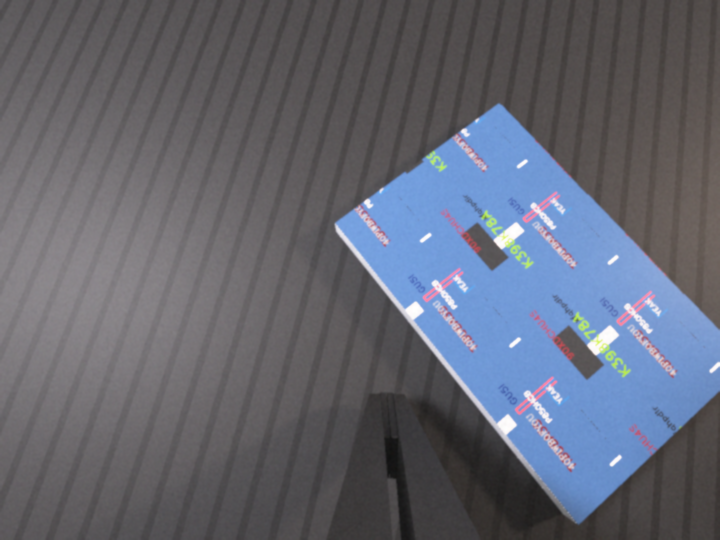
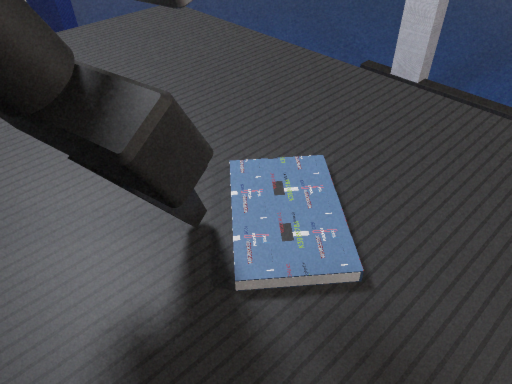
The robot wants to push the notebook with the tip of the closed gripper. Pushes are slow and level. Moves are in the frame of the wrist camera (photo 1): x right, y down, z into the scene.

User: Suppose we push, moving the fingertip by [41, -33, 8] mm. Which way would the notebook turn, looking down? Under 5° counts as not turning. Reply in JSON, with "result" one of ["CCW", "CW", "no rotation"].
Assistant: {"result": "no rotation"}
